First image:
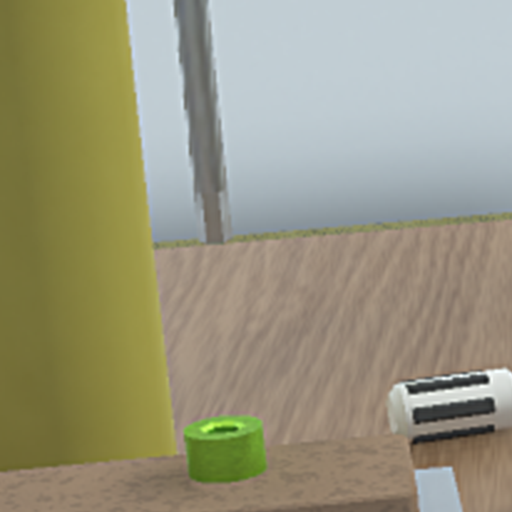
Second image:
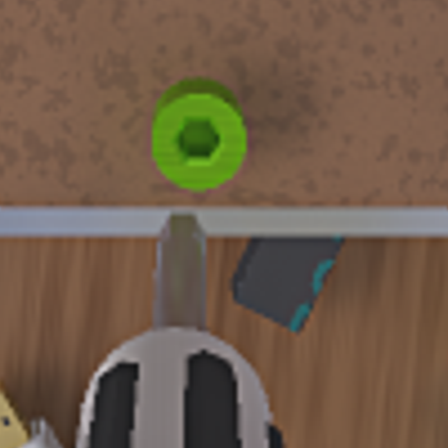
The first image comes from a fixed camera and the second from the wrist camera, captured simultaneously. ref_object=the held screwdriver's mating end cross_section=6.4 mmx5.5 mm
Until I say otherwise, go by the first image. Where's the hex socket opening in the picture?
(222, 427)
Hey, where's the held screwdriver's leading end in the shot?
(215, 241)
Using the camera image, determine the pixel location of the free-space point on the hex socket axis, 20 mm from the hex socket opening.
(210, 324)
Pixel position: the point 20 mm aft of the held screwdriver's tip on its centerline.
(204, 136)
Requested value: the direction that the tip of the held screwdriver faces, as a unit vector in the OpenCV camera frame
[0.11, 0.95, 0.31]
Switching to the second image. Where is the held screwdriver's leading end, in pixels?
(182, 233)
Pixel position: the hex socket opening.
(198, 141)
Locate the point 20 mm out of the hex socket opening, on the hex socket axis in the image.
(200, 189)
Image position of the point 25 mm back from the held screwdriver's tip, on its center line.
(179, 303)
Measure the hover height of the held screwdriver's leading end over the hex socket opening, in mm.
35.7
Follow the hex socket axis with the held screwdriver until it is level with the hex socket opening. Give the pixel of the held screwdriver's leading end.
(181, 142)
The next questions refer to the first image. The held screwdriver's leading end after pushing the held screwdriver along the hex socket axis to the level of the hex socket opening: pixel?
(236, 425)
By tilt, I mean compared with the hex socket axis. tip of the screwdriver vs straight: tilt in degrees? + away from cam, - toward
+4°
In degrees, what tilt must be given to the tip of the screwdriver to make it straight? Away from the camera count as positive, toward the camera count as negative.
-4°
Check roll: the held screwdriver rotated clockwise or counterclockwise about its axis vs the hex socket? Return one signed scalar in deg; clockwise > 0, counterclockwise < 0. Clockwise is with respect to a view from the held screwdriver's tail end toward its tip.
0
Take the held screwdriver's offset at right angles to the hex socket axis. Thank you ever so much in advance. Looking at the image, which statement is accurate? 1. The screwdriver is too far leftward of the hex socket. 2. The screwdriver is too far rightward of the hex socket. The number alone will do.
2
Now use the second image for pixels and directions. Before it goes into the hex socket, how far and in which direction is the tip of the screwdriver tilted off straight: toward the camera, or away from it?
4° away from the camera
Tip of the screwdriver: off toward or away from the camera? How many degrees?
Away, 4°
